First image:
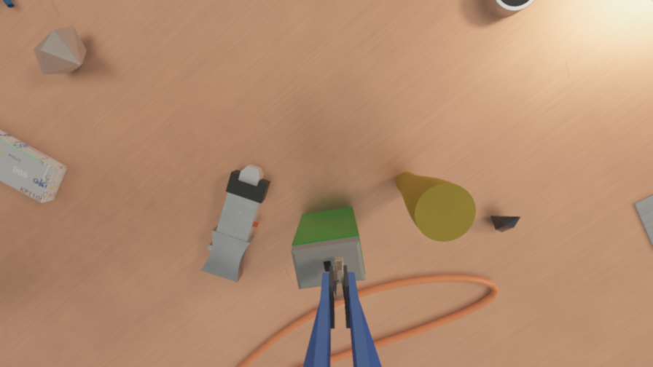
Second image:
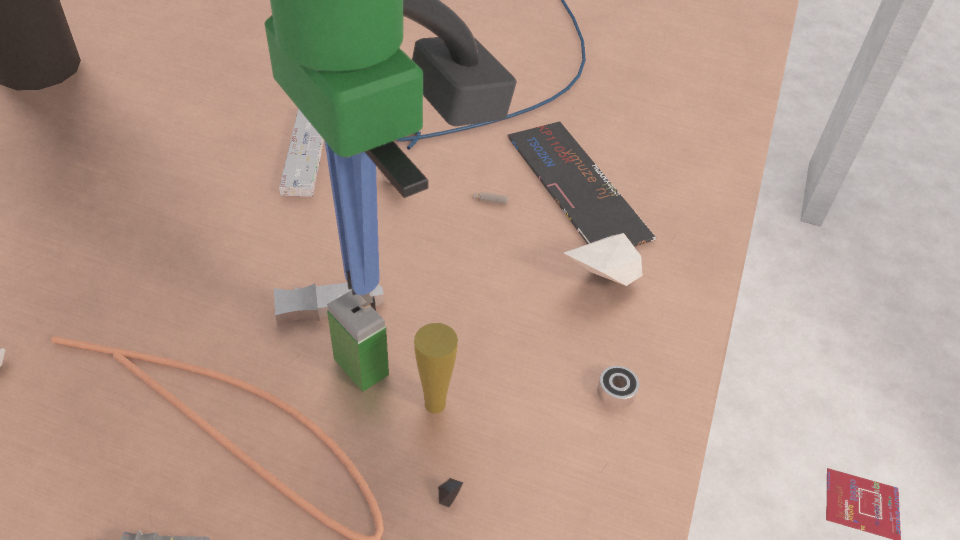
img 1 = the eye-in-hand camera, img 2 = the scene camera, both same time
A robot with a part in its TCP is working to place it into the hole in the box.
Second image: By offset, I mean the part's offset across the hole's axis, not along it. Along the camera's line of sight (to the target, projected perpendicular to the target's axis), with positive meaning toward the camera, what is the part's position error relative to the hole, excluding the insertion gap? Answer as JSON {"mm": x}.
{"mm": 3.8}

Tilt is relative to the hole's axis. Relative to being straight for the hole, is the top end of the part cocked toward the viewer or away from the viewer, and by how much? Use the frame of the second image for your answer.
Away from the viewer, 3.8°

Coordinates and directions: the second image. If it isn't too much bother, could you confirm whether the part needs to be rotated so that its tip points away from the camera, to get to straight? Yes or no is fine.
Yes

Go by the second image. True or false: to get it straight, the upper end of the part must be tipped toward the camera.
True

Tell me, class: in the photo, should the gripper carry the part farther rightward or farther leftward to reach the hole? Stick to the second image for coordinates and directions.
It should carry it farther leftward.
